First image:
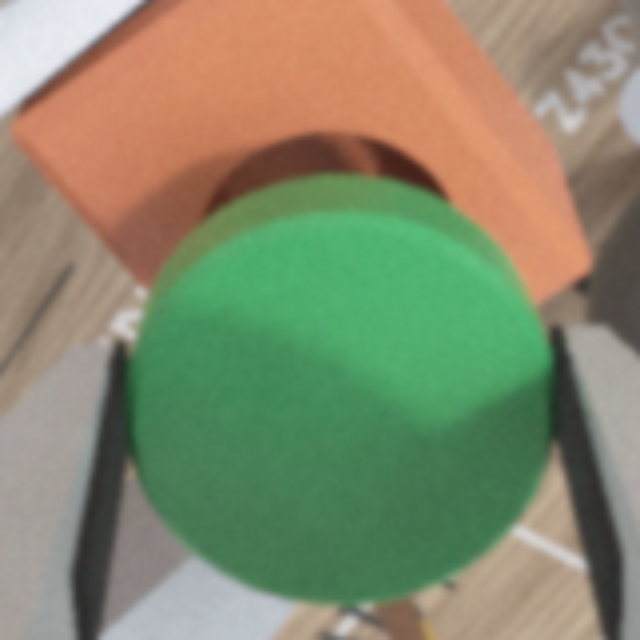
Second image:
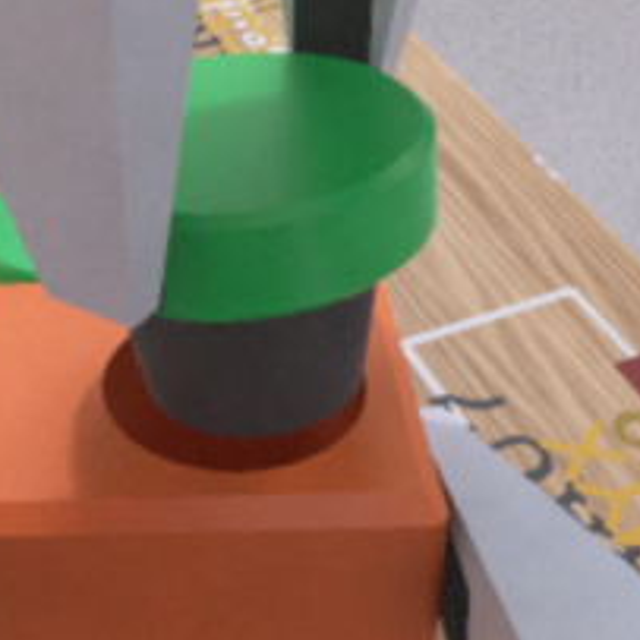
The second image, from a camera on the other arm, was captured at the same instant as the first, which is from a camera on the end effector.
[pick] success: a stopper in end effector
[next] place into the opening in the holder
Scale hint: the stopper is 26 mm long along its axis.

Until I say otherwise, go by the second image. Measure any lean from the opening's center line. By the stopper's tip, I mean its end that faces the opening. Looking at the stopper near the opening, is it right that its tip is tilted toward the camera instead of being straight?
Yes
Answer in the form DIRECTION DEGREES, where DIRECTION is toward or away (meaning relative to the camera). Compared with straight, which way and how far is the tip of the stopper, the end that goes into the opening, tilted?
toward 3
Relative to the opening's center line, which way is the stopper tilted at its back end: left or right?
Left
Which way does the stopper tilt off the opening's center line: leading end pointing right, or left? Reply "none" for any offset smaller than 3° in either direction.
Right
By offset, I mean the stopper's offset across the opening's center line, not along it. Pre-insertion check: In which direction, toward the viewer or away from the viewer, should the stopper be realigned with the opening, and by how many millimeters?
Away from the viewer, 0.7 mm
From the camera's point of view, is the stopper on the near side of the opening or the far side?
The near side.
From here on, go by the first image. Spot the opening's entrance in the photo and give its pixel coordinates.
[329, 252]
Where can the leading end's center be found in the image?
[335, 282]
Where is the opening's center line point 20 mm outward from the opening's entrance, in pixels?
[333, 368]
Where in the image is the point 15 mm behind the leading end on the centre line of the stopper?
[338, 355]
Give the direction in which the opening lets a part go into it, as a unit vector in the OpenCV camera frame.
[0.00, -0.32, 0.95]
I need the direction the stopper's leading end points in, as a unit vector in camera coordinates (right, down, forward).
[0.00, -0.23, 0.97]
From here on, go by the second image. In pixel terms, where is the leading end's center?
[254, 369]
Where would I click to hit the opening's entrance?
[233, 380]
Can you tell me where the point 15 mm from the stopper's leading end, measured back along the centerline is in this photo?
[241, 234]
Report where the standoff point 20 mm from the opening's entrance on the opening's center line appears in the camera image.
[232, 205]
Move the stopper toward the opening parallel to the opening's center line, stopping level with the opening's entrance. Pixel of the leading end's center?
[254, 385]
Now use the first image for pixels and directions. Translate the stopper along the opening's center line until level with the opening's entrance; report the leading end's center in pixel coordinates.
[335, 272]
